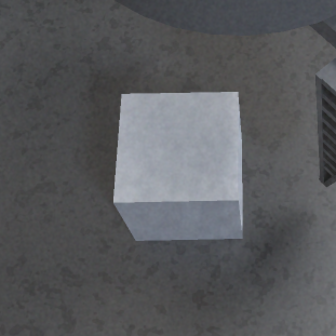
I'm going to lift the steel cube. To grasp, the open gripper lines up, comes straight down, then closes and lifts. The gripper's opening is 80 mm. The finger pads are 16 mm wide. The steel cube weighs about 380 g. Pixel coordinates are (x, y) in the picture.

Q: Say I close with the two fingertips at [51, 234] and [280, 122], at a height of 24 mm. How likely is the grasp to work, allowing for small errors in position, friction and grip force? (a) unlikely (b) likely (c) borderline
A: b
